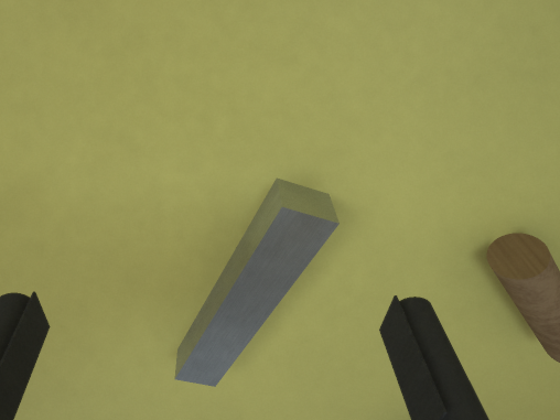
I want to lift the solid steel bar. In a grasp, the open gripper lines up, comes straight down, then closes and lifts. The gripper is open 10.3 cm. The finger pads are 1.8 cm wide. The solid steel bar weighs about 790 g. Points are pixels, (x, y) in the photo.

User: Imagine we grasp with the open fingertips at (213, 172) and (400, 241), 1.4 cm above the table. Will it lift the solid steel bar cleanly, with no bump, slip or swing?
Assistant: No.
